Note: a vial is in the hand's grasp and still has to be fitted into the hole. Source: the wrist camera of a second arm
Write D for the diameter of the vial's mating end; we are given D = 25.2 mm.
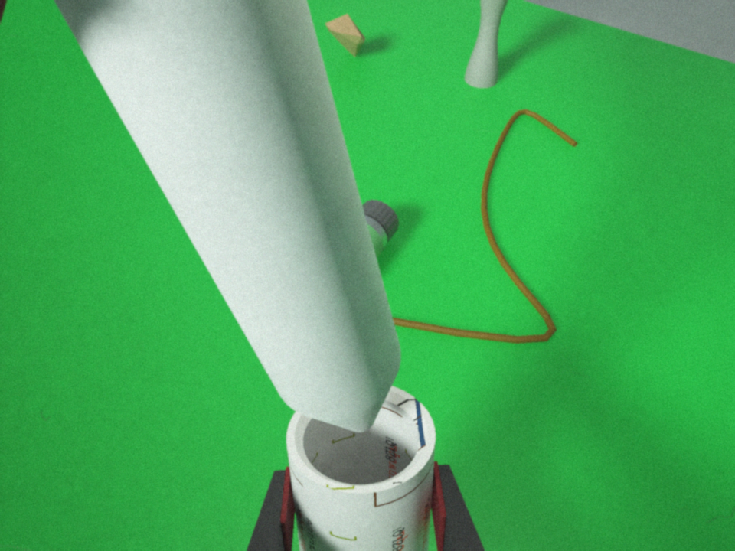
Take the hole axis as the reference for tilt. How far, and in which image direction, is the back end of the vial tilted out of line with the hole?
11° to the left
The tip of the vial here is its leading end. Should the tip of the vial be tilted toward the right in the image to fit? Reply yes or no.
no
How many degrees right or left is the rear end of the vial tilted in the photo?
11° left.
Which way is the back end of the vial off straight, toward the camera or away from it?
Toward the camera, by 15°.
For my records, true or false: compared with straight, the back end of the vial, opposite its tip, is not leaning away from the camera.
True
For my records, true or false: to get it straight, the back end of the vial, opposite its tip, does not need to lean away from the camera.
False
